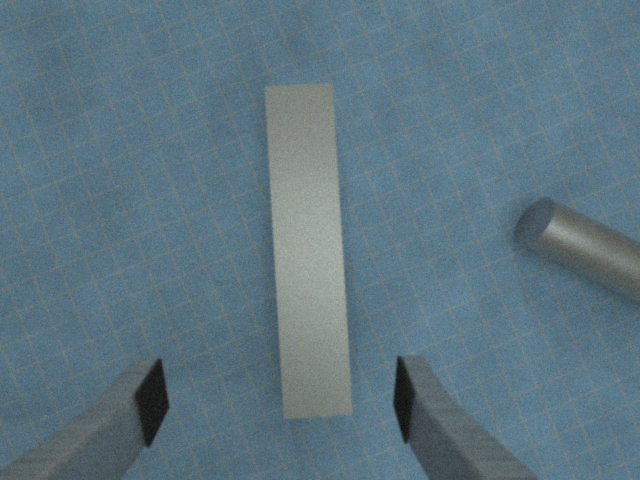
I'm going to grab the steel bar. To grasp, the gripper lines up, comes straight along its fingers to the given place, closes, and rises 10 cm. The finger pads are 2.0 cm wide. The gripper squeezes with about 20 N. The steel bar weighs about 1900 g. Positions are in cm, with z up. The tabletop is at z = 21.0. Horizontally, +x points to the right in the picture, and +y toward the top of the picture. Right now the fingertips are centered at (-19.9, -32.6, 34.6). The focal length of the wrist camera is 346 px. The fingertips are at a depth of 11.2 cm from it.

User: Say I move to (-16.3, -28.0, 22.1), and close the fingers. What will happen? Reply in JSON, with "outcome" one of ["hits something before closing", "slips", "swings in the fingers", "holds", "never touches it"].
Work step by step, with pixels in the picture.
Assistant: Open fingertips: (295, 244) and (402, 244)
Their height above the table: 1.1 cm
Way in: a finger hits the steel bar at (282, 268).
Answer: {"outcome": "hits something before closing"}
